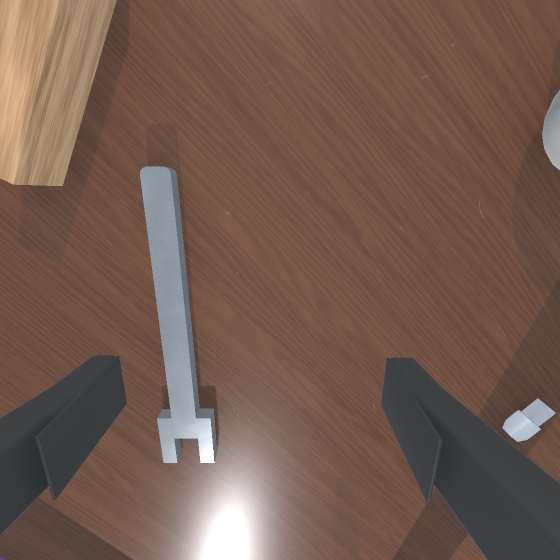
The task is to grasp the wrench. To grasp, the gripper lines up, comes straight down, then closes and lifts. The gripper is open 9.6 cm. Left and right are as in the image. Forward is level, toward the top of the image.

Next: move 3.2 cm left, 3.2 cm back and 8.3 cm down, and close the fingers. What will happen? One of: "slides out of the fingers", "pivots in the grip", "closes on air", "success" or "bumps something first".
success

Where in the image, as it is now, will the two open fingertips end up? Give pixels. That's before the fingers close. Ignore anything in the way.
[146, 346] and [290, 347]

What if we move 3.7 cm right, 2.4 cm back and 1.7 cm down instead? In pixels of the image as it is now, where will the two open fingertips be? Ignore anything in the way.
[234, 403] and [449, 405]

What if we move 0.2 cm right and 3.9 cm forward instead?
[112, 277] and [401, 278]
